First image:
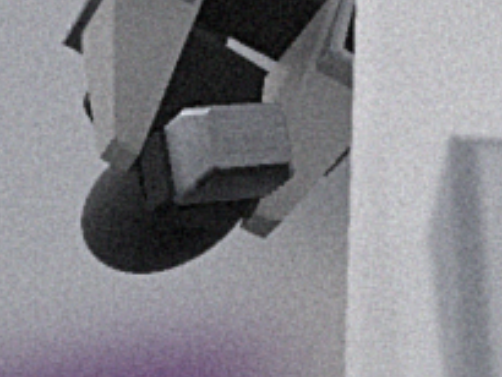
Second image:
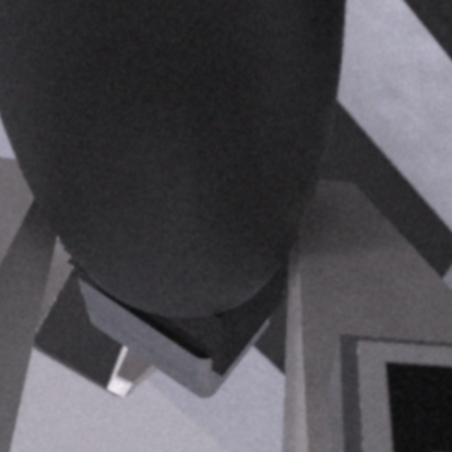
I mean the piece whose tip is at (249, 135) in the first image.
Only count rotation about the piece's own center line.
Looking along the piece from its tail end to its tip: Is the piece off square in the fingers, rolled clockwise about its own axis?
yes
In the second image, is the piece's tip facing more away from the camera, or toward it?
away
